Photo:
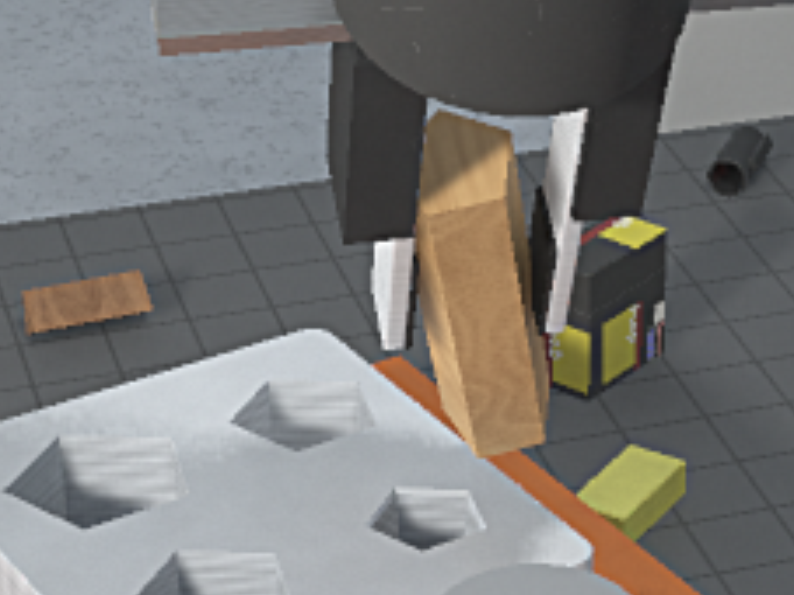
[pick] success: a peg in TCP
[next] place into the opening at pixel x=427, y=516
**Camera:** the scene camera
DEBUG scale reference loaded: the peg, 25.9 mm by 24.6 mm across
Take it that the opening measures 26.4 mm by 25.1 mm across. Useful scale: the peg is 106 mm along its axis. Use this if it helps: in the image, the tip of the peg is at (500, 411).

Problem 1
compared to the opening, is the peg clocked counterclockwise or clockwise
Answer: clockwise
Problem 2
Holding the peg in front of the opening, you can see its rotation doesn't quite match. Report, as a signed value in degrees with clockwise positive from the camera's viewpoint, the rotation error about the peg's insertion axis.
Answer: +21 degrees
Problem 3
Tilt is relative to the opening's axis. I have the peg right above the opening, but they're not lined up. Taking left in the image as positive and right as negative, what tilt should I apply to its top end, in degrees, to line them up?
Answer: -5°
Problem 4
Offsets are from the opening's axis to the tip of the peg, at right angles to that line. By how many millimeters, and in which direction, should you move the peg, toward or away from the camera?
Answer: 8.9 mm toward the camera
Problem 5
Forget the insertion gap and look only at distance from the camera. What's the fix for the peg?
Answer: Move it toward the camera.
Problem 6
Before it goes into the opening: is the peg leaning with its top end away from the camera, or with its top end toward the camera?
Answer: toward
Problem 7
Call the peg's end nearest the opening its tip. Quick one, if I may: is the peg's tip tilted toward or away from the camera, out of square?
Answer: Away
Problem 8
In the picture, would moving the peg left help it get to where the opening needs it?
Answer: Yes
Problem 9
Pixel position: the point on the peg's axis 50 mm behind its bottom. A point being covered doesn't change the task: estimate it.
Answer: (480, 302)
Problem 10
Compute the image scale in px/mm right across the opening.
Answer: 4.2
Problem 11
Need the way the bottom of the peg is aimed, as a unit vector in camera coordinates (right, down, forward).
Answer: [0.05, 0.46, 0.89]
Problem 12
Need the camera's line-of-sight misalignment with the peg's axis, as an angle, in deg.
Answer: 29°
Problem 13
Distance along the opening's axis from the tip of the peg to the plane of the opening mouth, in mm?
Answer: 23.3 mm
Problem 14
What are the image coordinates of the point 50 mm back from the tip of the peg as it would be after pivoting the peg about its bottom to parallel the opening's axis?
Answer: (498, 220)
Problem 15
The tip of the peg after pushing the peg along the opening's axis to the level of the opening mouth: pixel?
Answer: (501, 494)
